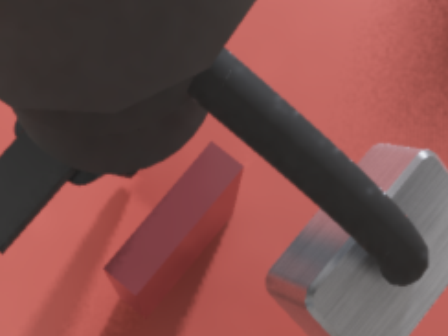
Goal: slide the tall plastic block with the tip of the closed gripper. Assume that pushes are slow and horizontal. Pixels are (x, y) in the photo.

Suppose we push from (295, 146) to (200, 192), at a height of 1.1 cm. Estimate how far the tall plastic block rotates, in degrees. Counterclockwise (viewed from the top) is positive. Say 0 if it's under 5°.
11
